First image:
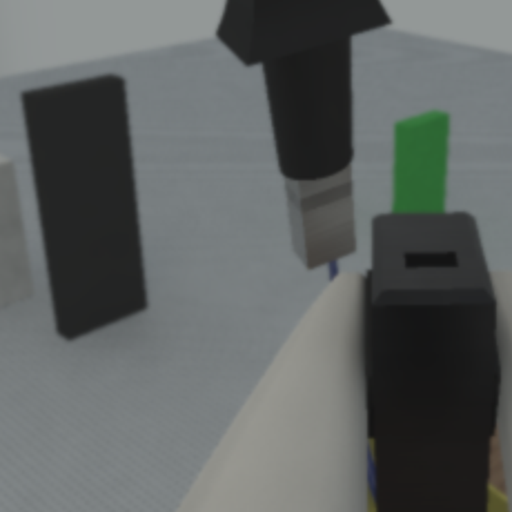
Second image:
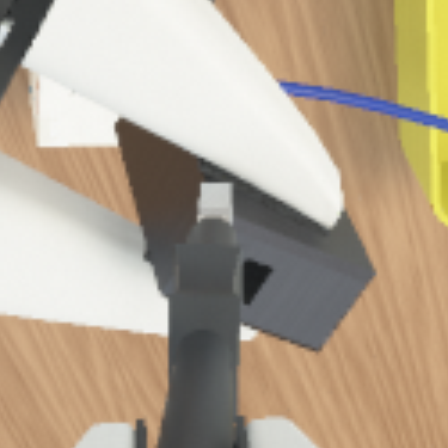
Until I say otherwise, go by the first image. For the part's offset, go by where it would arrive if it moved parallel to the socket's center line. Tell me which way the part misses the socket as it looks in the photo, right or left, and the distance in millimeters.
Left, 16.0 millimeters

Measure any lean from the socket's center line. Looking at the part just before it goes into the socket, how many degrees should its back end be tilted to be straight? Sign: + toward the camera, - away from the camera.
-15.4°

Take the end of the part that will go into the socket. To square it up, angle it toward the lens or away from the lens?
Toward the lens

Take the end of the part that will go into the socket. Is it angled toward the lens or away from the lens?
Away from the lens

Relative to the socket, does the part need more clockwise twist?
Yes.

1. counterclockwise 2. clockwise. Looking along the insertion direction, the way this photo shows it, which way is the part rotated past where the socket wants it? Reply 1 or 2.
1

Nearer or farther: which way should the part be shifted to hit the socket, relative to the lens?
Farther

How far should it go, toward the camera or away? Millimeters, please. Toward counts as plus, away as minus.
-18.2 mm
